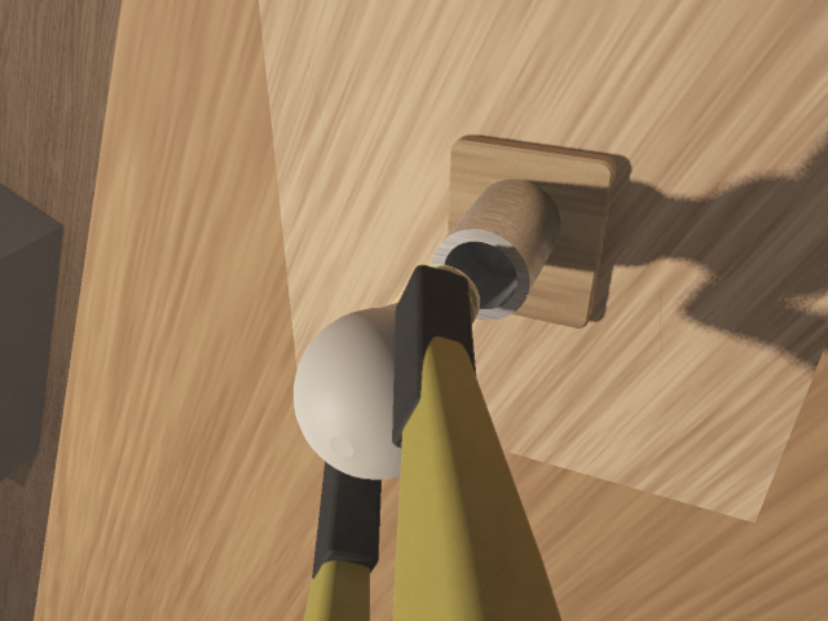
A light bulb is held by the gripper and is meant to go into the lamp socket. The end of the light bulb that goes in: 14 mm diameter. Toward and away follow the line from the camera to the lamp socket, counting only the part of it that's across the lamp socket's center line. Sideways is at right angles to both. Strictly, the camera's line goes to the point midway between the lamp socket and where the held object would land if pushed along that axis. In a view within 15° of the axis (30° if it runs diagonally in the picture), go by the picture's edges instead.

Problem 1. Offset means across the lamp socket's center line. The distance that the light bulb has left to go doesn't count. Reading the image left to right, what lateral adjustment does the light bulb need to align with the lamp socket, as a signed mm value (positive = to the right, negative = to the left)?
+3.0 mm
